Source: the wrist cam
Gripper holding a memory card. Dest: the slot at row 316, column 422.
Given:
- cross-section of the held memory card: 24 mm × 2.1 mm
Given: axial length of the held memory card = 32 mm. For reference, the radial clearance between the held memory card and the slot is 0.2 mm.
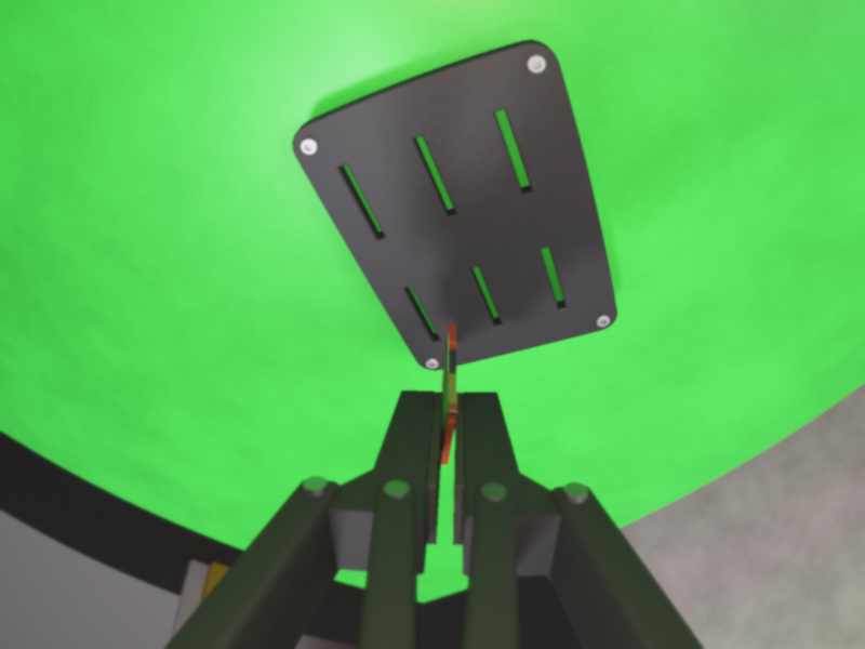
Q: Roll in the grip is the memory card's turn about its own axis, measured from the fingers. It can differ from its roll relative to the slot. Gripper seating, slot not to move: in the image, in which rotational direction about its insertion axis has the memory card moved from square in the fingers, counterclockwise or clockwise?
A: Clockwise

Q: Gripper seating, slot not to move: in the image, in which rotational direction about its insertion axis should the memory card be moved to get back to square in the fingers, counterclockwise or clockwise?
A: Counterclockwise

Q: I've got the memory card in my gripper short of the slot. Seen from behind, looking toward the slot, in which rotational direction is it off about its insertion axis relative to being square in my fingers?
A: Clockwise

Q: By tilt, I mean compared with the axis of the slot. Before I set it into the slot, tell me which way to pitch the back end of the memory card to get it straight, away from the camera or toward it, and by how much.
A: Away from the camera by 1.9°

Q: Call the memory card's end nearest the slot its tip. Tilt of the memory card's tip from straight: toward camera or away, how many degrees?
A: Away, 1.9°

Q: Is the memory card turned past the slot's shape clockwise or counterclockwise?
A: clockwise

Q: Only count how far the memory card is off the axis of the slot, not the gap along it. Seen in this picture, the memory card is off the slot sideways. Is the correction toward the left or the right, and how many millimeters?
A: Toward the left, 8.6 mm

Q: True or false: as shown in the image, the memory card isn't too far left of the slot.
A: True

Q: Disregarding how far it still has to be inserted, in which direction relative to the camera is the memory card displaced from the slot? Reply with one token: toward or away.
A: away

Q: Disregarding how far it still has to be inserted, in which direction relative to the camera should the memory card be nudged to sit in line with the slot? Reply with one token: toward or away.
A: toward
